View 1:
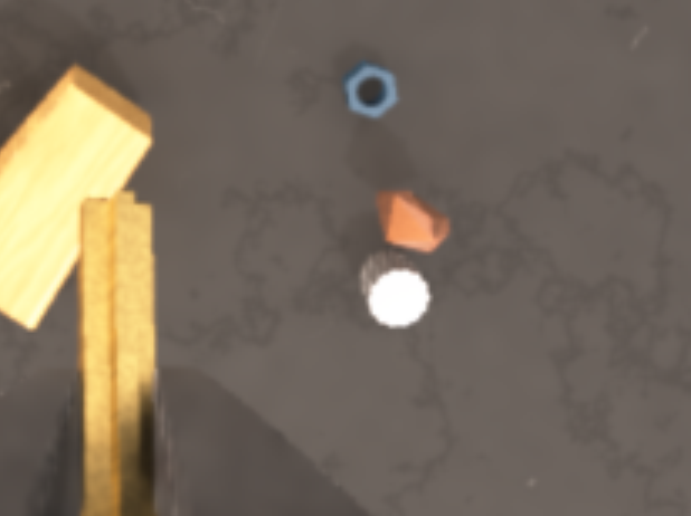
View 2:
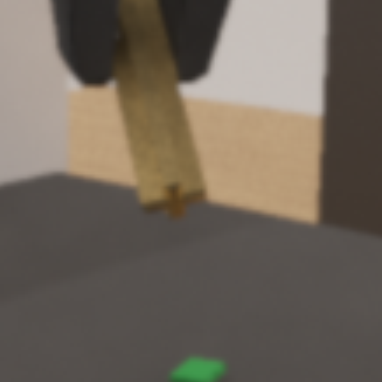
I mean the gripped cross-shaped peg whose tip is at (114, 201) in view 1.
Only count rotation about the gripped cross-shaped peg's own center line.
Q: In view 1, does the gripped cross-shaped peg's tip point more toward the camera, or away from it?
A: away
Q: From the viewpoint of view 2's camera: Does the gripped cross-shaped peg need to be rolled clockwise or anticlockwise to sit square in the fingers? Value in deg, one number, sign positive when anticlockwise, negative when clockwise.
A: -17.0
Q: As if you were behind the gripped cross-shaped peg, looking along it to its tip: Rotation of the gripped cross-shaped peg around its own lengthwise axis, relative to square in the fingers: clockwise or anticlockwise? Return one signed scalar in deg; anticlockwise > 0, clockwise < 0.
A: -17.0
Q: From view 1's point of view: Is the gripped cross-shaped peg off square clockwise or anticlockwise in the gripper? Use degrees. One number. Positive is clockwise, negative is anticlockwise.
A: +17.0
